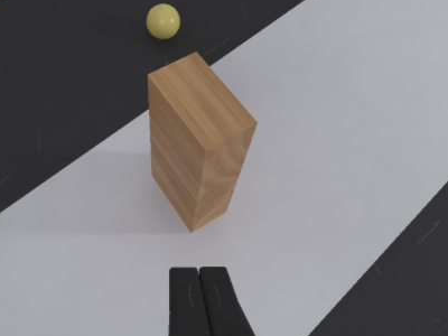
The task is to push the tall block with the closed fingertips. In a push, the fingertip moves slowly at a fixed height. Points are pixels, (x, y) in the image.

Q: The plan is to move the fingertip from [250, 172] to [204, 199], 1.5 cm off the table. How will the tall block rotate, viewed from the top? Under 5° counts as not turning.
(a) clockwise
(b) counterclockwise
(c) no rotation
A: a
